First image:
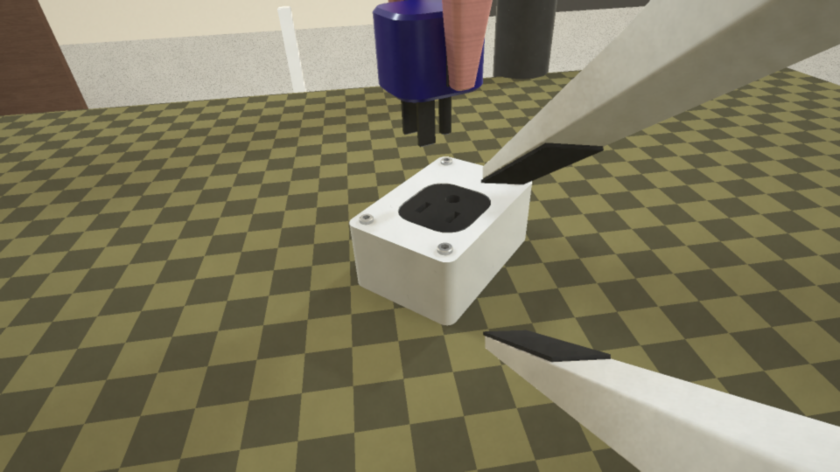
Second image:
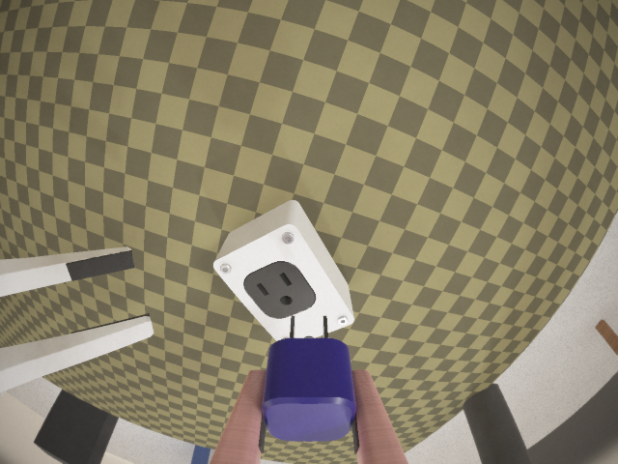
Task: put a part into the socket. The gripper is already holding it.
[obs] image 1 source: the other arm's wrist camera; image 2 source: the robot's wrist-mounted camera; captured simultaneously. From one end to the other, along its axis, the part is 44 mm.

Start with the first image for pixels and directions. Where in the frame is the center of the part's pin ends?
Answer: [431, 136]
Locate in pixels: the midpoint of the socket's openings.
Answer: [444, 205]
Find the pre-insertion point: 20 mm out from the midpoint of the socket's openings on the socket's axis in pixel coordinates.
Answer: [444, 156]
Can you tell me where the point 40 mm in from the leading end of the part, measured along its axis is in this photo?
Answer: [428, 17]
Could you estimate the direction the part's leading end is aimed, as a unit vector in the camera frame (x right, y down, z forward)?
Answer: [0.04, 0.82, 0.58]
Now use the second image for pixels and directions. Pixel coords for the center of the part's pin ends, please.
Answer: [309, 329]
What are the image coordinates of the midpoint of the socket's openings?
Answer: [279, 292]
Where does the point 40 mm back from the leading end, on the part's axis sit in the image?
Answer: [309, 415]
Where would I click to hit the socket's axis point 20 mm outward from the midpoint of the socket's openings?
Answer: [276, 321]
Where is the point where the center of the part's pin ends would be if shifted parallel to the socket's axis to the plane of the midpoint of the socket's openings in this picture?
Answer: [309, 295]
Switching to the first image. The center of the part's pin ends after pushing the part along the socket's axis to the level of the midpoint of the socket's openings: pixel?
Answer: [432, 188]
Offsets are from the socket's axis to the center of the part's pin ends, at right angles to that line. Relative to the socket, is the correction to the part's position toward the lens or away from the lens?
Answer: Toward the lens
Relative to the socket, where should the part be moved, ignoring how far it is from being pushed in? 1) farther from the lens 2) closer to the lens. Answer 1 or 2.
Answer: 2
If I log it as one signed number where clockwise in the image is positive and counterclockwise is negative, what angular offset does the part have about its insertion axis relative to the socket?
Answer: 29°
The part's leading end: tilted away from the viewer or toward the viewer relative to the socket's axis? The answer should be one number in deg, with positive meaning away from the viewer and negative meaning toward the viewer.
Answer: 0
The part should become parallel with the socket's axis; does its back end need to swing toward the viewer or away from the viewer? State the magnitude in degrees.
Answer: 0°
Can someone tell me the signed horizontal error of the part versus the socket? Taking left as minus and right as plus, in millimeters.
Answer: -5 mm
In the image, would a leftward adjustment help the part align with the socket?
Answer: No
